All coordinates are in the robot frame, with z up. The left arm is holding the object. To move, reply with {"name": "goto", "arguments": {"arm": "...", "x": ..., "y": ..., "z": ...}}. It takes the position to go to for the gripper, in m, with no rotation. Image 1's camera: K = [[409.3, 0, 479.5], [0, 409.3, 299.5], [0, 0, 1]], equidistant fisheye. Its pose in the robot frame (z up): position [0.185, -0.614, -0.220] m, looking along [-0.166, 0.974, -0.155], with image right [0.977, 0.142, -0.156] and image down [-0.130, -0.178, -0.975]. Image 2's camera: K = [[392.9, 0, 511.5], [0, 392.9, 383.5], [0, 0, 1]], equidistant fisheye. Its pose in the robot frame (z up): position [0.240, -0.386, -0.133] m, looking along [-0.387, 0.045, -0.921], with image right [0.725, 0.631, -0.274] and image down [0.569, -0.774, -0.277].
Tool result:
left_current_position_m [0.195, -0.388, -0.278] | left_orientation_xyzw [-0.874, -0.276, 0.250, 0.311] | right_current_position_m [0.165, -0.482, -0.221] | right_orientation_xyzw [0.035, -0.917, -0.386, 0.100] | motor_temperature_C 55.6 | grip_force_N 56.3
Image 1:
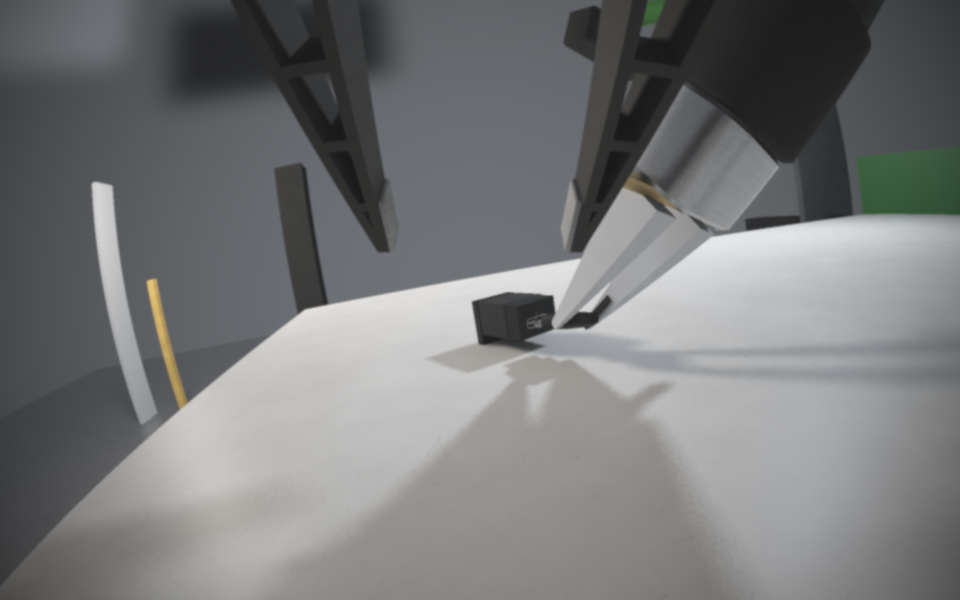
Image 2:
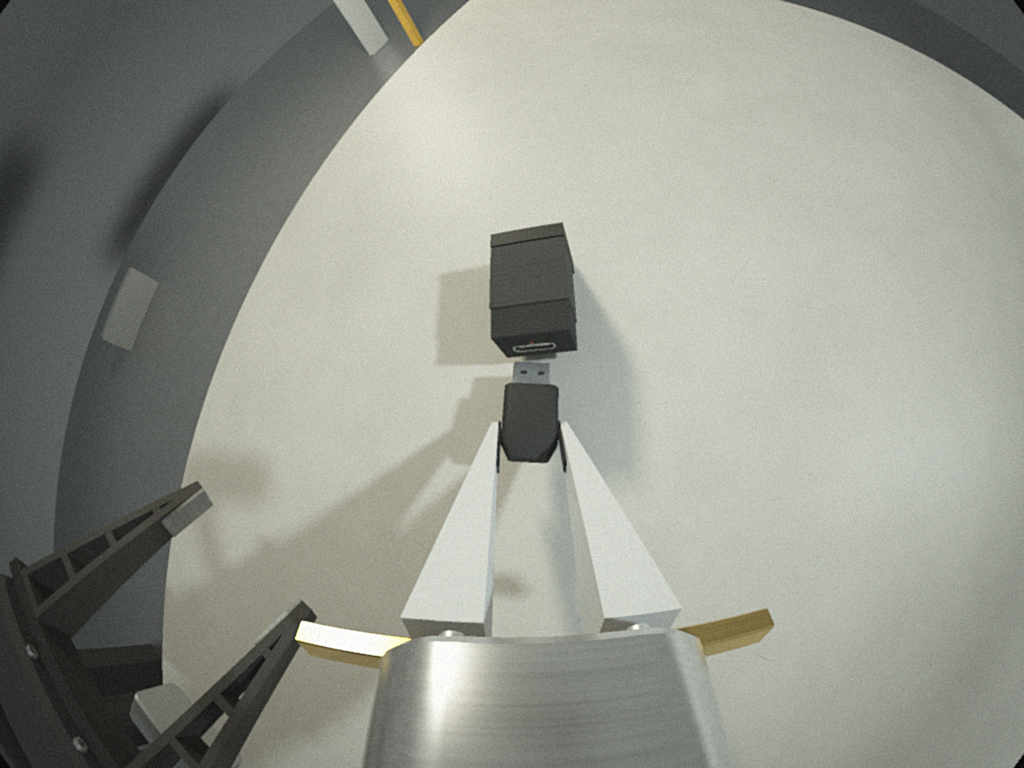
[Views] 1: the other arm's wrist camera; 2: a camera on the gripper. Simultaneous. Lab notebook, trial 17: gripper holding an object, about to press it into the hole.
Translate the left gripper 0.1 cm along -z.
{"name": "goto", "arguments": {"arm": "left", "x": 0.195, "y": -0.388, "z": -0.279}}
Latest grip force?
56.3 N
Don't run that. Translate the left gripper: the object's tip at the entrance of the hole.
{"name": "goto", "arguments": {"arm": "left", "x": 0.191, "y": -0.382, "z": -0.277}}
